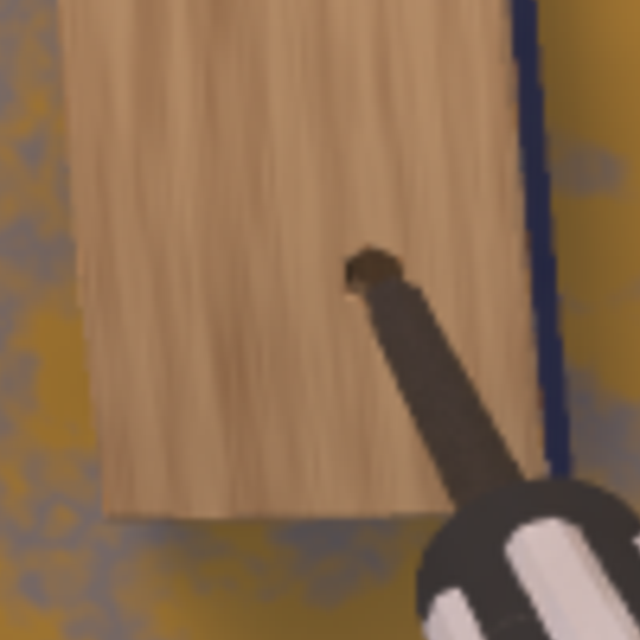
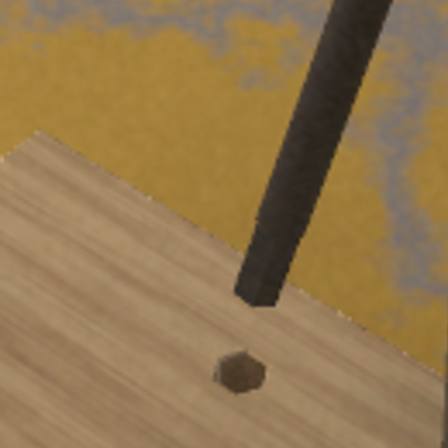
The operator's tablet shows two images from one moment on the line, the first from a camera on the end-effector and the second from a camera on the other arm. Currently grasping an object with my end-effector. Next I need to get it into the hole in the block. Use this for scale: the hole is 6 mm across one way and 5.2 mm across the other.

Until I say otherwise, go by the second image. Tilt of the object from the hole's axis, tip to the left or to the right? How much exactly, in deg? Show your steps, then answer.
Tip at [255, 293]
30 mm back along its center line: [335, 75]
If it were straight, that would be at [254, 82]
The difference has a component of 81.5 px to the right
At about 10.2 px/mm, that's 81.5 / 10.2 = 8.0 mm
Its rear end leans asin(8.0 / 30) = 15° that way, so its tip points to the left
=> 15° left

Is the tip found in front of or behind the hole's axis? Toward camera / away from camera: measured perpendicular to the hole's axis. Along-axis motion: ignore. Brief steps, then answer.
The second image: tip at [255, 293], hole at [241, 372]
The first image: tip at [393, 302], hole at [374, 277]
Let g be the gap along the axis, d the offset away from the second image's camera, and s the offset to the right in the second image
s ≈ 1.6 mm
In the second image it looks 8.2 mm out along the axis: 0.66 g + 0.75 d = 8.2
In the first image it looks 1.6 mm out along the axis: 0.24 g - 0.87 d + 0.43 s = 1.6
Solving: g = 10.4 mm, d = 1.8 mm
=> Behind

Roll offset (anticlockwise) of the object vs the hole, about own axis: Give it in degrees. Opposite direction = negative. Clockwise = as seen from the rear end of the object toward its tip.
1

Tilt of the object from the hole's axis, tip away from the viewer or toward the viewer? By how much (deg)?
4° toward

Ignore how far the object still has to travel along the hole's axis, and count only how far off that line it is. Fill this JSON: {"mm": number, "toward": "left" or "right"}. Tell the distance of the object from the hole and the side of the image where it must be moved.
{"mm": 1.6, "toward": "left"}
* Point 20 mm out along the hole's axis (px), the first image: [355, 331]
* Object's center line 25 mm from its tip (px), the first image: [452, 421]
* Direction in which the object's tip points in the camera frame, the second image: [-0.31, 0.77, 0.56]
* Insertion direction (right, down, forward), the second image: [-0.05, 0.75, 0.66]
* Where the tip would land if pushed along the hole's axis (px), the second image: [256, 358]
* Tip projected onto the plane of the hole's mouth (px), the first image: [400, 275]

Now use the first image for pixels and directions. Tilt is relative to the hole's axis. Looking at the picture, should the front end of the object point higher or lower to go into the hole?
lower

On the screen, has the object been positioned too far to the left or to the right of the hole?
It has been positioned too far to the right.

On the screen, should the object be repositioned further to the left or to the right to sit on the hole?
It should be repositioned further to the left.
